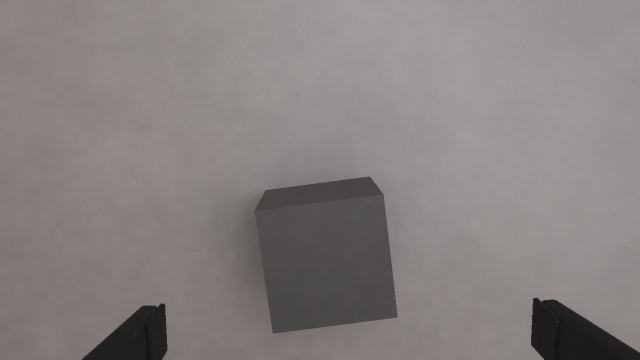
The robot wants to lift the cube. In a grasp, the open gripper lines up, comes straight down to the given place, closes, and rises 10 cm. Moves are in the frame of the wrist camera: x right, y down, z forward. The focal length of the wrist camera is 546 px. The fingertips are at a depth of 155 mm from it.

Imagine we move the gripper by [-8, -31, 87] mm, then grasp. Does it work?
Yes

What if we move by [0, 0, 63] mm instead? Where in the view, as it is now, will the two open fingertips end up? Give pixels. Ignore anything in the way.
[211, 284] and [470, 280]

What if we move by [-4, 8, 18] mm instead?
[170, 336] and [498, 332]
